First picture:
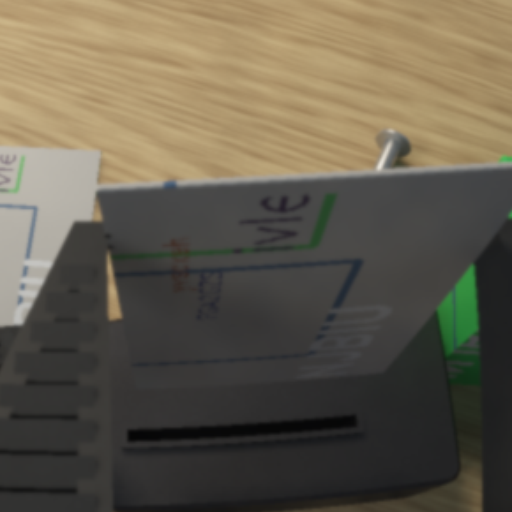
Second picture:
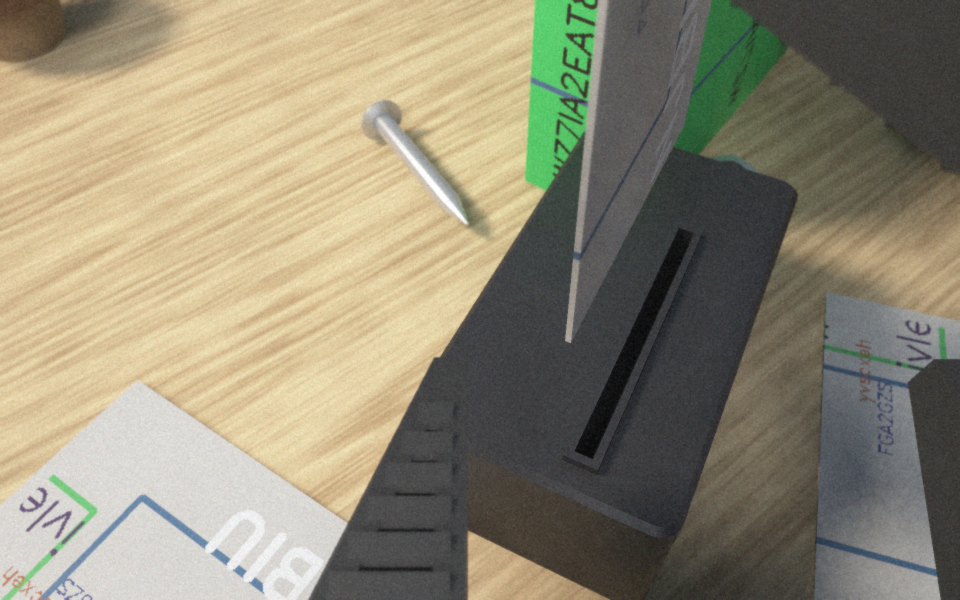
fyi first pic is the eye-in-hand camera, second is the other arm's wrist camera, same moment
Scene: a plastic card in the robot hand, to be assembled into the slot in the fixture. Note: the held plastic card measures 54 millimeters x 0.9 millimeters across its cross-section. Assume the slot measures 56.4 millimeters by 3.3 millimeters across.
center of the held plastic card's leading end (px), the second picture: (631, 221)

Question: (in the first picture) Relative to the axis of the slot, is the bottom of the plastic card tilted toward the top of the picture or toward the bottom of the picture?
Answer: down
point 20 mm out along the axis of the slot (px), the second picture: (660, 259)
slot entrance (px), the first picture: (243, 430)
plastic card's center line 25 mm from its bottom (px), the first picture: (275, 345)
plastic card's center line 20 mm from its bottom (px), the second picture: (648, 124)
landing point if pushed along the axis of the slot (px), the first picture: (251, 404)
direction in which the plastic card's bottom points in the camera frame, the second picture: [0.03, 0.63, 0.78]
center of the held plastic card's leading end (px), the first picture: (261, 381)
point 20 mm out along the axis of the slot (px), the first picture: (251, 414)
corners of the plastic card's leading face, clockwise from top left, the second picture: (676, 130), (681, 131), (574, 336), (568, 334)
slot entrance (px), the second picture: (640, 330)
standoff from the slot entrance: 23.7 mm
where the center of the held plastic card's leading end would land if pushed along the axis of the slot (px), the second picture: (612, 309)

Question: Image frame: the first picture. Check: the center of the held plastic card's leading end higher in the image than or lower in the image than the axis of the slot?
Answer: higher

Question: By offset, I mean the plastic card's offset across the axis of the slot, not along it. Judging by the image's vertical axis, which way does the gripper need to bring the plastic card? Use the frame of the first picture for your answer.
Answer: Down

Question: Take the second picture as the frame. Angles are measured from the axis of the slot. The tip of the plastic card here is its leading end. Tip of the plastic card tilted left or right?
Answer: Right

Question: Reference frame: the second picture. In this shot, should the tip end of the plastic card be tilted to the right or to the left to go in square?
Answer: It should be tilted to the left.
